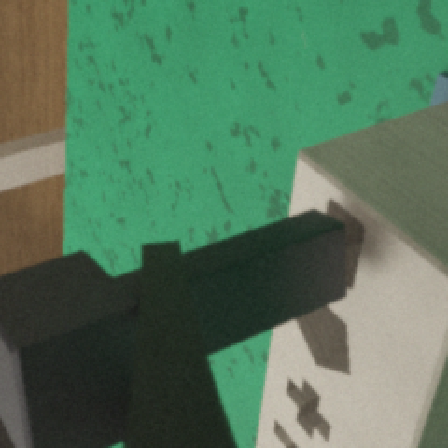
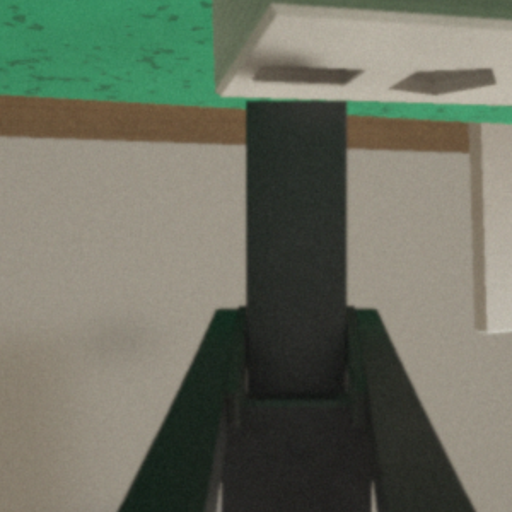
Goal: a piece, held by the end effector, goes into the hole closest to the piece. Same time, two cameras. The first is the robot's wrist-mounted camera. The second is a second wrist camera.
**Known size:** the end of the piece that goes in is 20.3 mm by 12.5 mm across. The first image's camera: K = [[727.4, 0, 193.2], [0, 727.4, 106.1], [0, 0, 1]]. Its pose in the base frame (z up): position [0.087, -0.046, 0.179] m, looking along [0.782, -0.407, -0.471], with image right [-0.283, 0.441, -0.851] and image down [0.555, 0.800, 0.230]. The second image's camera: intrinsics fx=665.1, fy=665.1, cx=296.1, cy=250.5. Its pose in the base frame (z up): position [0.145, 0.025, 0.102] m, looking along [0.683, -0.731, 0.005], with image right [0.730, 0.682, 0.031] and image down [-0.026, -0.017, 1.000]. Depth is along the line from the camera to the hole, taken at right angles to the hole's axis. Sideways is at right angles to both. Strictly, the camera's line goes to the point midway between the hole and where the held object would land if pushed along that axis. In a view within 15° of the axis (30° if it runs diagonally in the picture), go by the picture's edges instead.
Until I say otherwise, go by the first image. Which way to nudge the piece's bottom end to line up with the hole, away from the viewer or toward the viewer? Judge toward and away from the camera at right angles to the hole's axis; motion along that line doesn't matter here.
Away
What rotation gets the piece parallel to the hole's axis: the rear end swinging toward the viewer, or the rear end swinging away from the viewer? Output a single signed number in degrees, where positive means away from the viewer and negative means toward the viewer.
1
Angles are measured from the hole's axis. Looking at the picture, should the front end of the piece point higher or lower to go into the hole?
higher
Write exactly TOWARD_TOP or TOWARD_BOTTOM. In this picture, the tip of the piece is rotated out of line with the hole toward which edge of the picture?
TOWARD_BOTTOM
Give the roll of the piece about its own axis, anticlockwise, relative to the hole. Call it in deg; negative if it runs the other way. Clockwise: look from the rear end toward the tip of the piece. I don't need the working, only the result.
16
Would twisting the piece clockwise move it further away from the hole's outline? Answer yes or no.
No
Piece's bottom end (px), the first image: (329, 252)
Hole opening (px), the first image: (339, 244)
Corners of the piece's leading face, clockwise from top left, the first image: (312, 207), (346, 224), (346, 298), (314, 278)
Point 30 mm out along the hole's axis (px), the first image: (246, 283)
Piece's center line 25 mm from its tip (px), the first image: (247, 283)
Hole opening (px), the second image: (306, 76)
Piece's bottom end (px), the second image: (296, 107)
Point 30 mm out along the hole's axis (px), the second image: (310, 215)
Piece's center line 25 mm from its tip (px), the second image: (296, 227)
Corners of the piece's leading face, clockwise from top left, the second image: (245, 100), (347, 100), (343, 113), (250, 113)
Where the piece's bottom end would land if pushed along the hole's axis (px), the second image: (295, 71)
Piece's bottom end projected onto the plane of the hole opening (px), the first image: (351, 242)
